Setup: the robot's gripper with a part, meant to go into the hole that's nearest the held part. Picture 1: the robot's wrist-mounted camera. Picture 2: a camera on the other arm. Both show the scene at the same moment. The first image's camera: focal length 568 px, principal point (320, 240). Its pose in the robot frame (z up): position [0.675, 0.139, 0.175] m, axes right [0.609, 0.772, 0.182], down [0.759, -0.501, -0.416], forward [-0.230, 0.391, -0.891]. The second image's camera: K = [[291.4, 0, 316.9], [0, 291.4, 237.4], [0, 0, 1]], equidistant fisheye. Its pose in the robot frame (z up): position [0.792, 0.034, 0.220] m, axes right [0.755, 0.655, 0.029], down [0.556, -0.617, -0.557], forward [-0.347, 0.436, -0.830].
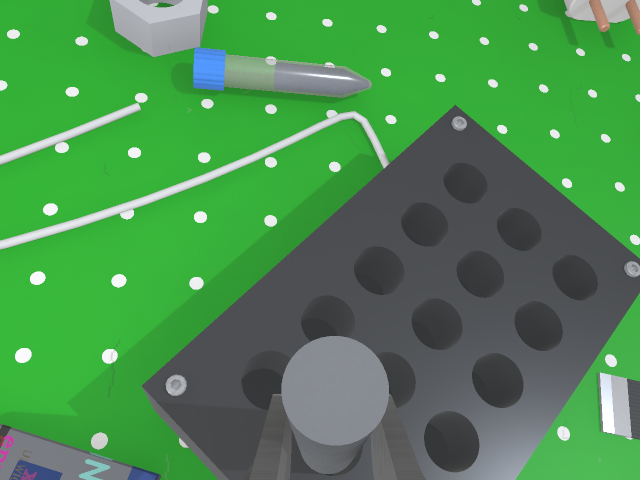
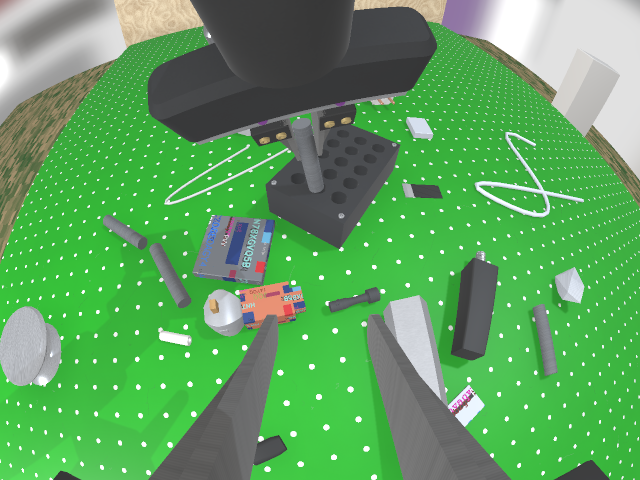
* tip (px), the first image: (328, 443)
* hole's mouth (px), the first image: (333, 443)
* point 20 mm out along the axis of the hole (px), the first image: (353, 433)
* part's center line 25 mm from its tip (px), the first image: (329, 430)
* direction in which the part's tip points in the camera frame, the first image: [0.00, 0.42, 0.91]
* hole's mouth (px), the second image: (318, 187)
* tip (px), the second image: (316, 186)
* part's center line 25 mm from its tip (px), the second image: (311, 166)
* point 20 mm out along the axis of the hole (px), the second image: (318, 170)
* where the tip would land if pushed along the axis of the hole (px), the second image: (316, 188)
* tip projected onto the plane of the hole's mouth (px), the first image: (326, 443)
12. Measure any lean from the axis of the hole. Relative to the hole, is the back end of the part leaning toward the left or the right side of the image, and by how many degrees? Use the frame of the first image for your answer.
Toward the left side, 10 degrees
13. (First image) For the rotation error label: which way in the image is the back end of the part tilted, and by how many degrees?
Left, 10°
